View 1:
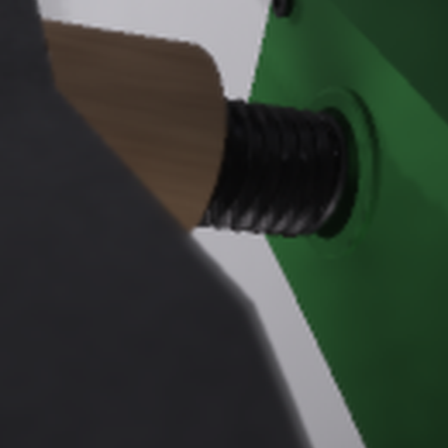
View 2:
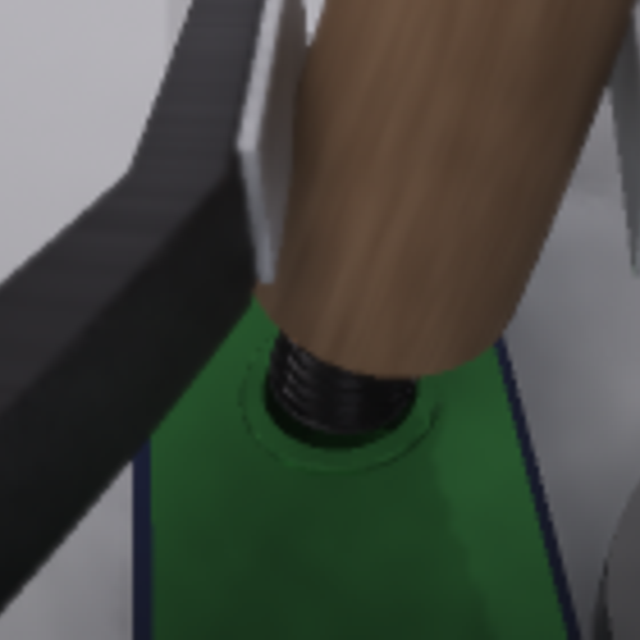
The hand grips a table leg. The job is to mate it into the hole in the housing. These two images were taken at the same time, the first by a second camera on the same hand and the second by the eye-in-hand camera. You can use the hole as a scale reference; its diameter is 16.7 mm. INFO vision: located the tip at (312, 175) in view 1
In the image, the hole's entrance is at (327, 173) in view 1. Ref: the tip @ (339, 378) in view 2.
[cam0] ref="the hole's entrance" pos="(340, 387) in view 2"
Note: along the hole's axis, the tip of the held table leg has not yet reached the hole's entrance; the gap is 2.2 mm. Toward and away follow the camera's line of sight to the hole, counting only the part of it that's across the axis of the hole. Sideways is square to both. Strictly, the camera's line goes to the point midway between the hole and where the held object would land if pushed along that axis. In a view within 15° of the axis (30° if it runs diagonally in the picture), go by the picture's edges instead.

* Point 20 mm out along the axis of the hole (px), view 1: (179, 183)
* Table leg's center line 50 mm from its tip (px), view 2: (459, 60)
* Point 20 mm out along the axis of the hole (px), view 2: (331, 282)
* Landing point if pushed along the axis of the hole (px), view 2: (340, 388)
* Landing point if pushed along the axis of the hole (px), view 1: (328, 174)
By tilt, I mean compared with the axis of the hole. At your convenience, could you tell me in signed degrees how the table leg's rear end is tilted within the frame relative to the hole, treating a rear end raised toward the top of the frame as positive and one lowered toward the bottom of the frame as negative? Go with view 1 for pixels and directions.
+9°
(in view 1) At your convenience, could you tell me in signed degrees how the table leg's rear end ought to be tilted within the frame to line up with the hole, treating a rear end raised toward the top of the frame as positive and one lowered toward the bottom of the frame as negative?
-9°
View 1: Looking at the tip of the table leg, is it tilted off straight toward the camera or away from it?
Away
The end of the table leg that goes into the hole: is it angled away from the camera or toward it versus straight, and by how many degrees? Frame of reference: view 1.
Away from the camera, 10°
